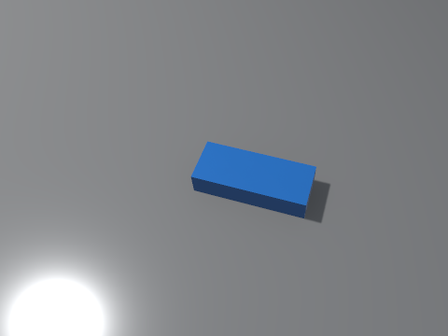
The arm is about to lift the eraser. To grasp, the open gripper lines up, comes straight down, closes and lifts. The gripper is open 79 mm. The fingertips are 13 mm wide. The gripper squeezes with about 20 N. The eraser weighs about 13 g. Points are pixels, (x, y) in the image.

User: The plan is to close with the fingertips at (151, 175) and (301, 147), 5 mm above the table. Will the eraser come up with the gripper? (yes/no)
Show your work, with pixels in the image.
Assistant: Way in: clear.
The fingers overlap it by 8 mm from their tips.
They meet a corner or a slope.
That's too steep for friction to hold.
Answer: no
